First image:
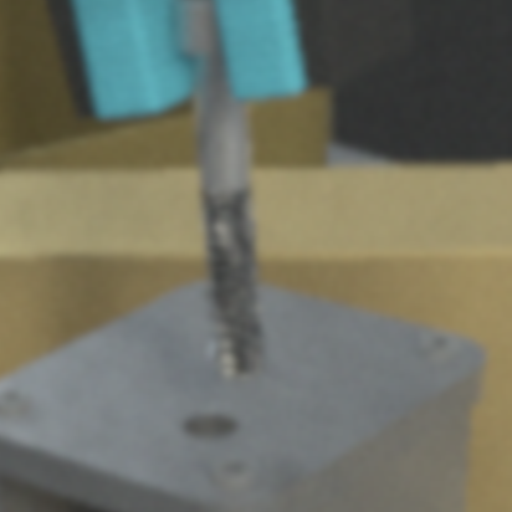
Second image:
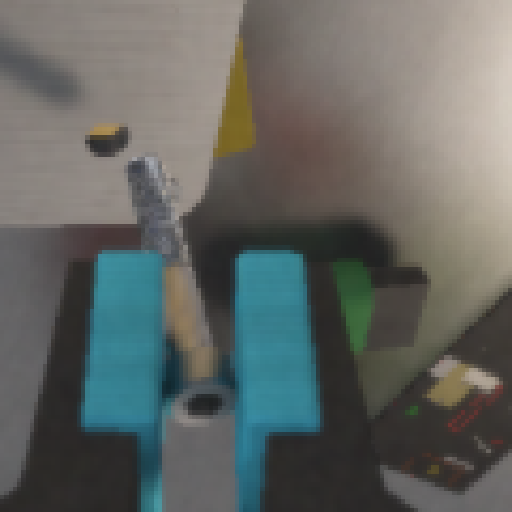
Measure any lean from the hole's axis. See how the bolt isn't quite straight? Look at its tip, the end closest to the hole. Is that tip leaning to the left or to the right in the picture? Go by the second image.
Right
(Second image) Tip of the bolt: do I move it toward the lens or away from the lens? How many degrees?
Away from the lens, 3°
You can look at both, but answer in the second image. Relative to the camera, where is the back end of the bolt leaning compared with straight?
Away from the camera
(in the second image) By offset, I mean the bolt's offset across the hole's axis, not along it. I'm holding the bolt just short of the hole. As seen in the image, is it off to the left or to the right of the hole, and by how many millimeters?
To the right, 3.2 mm
